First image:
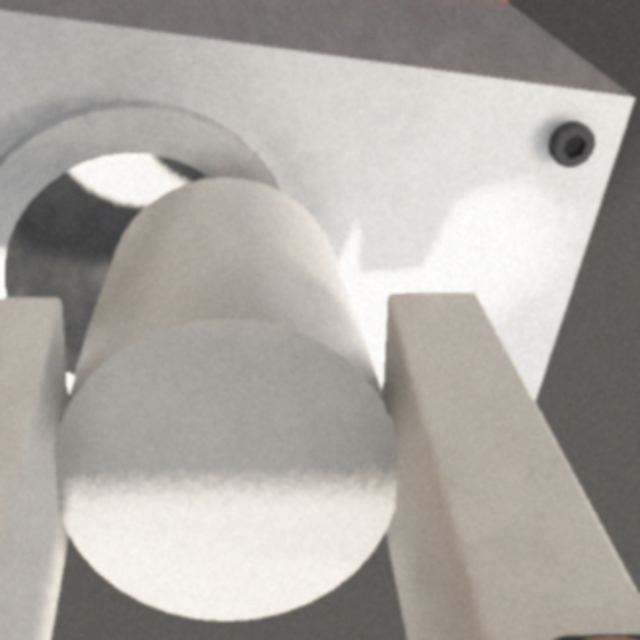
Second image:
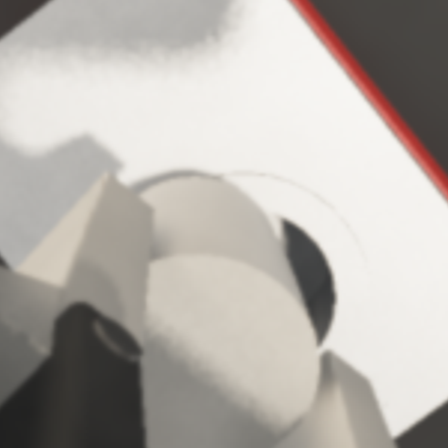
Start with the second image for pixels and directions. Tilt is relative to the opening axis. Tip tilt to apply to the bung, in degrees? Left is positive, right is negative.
-4.9°
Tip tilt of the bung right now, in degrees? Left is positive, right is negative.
+4.9°
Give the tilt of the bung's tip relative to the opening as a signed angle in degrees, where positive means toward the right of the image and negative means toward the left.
-4.9°
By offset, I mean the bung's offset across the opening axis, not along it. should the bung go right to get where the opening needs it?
yes
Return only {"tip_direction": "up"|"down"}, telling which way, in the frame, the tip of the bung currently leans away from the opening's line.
{"tip_direction": "up"}
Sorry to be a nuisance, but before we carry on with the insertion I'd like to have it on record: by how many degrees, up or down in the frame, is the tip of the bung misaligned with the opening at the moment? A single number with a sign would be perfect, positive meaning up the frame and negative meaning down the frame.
+7.7°
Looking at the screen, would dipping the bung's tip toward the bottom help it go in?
Yes
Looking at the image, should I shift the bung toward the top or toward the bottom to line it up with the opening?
Shift it toward the bottom of the image.
